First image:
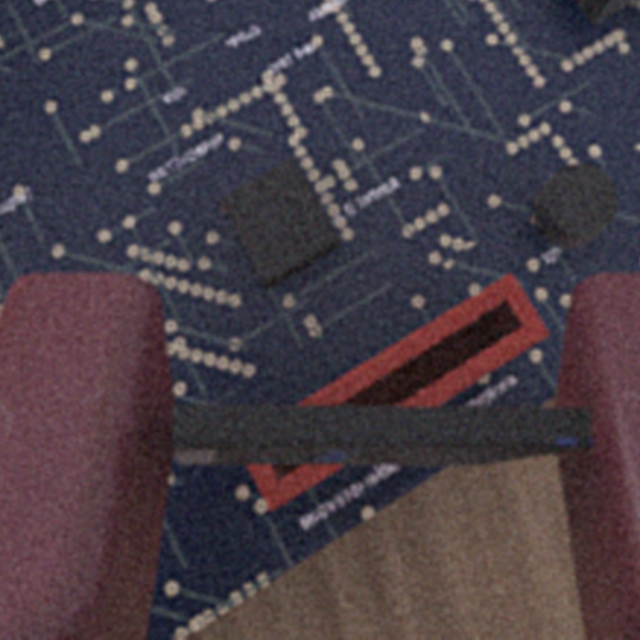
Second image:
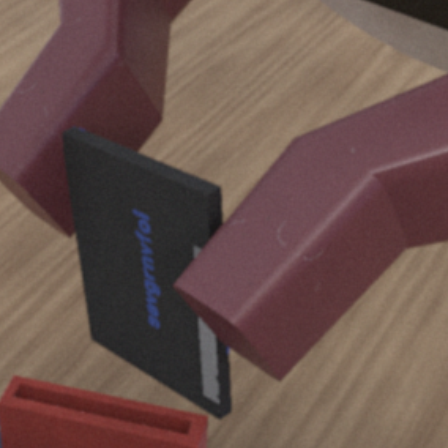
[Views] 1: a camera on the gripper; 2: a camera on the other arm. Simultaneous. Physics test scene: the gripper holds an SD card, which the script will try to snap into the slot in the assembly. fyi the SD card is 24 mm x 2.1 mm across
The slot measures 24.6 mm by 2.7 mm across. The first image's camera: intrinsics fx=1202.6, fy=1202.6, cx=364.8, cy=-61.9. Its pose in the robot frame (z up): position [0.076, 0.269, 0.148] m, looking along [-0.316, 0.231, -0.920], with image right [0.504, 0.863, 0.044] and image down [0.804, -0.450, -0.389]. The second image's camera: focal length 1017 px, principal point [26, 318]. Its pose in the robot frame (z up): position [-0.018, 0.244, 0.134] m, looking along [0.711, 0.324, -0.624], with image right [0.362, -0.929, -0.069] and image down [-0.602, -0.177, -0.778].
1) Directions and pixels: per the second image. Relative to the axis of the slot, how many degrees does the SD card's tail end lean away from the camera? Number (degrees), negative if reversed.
+2
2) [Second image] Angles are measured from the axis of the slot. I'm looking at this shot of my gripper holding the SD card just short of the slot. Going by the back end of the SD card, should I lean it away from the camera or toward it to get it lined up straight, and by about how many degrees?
Toward the camera, 2°
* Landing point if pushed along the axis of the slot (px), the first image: [330, 450]
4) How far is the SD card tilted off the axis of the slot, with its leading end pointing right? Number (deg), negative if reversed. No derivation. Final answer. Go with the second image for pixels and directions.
+5
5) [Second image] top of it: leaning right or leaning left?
left
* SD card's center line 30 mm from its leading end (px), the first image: [384, 427]
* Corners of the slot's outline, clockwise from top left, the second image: [20, 383], [192, 419], [187, 433], [13, 395]
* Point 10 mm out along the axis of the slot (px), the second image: [99, 351]
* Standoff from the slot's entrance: 7 mm
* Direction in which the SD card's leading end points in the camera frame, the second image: [0.15, 0.79, 0.59]
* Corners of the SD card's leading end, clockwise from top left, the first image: [180, 435], [479, 437], [480, 465], [179, 465]
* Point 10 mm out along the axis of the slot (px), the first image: [404, 381]
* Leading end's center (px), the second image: [157, 374]
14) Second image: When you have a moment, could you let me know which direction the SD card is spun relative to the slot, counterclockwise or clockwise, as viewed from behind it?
Clockwise
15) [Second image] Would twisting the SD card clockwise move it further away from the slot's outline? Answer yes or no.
Yes
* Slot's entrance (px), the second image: [100, 407]
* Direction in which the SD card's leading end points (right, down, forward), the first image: [-0.13, 0.43, 0.90]
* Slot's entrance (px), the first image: [396, 387]
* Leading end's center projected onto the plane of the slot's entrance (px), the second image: [157, 411]
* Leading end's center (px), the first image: [332, 450]
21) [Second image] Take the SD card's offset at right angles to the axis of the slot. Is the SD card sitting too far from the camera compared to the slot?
No
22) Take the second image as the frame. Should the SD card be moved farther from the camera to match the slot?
Yes
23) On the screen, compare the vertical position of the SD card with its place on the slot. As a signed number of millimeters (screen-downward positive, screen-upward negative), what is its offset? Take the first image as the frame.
+5 mm
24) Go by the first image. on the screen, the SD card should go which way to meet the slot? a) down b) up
b
